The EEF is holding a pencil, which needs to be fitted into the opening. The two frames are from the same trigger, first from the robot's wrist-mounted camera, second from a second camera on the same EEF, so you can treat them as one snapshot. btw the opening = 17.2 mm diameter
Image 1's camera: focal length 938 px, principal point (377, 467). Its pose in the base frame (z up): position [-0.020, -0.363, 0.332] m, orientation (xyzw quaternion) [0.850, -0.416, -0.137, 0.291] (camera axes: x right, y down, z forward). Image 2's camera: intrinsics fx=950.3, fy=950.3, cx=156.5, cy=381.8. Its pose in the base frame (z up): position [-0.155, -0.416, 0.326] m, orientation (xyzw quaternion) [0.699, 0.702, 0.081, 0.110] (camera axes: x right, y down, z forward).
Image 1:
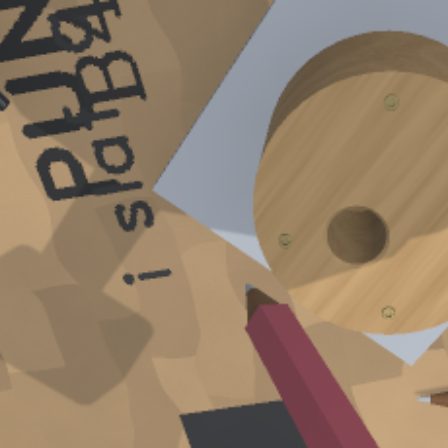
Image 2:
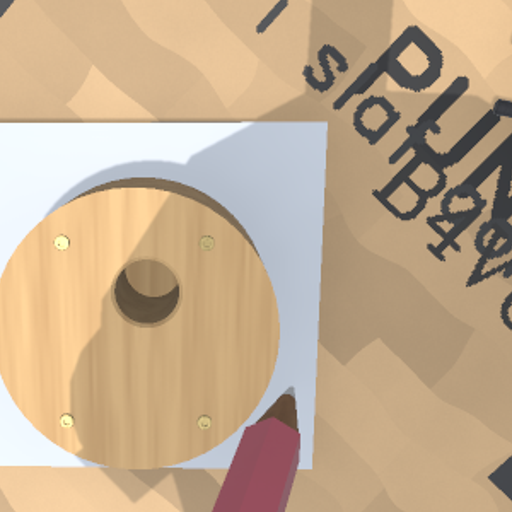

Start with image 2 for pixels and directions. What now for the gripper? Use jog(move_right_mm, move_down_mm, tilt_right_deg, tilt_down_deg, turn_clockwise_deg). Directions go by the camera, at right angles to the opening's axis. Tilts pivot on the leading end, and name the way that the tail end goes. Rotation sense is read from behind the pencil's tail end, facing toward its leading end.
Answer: jog(-31.0, -4.5, 14, -13, 0)
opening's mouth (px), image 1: (356, 237)
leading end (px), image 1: (248, 285)
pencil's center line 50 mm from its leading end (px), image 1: (317, 405)
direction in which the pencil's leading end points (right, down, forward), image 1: [-0.34, -0.55, 0.76]
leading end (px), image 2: (291, 388)
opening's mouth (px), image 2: (146, 292)
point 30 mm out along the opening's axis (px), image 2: (140, 315)
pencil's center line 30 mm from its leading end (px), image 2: (261, 477)
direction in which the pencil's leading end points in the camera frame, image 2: [0.28, -0.47, 0.84]
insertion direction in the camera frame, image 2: [0.04, -0.27, 0.96]
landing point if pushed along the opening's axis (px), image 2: (264, 310)
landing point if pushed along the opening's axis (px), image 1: (275, 159)
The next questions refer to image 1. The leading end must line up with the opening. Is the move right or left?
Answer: right
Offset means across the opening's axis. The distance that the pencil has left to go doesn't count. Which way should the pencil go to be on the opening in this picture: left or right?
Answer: right
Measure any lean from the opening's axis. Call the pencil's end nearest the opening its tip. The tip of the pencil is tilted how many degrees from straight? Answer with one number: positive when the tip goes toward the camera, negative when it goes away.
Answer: -5°
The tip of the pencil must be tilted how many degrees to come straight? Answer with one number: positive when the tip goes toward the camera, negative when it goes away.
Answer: +5°
